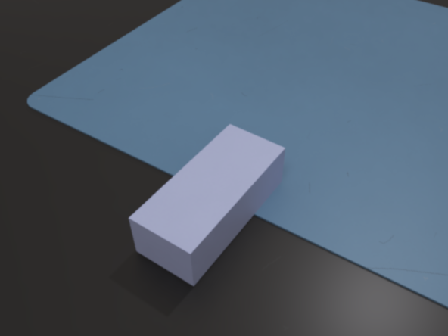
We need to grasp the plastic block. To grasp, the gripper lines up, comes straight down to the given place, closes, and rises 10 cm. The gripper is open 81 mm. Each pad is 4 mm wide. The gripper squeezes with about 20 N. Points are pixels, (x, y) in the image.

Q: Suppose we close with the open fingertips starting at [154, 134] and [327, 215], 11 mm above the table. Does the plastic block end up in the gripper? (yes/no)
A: yes
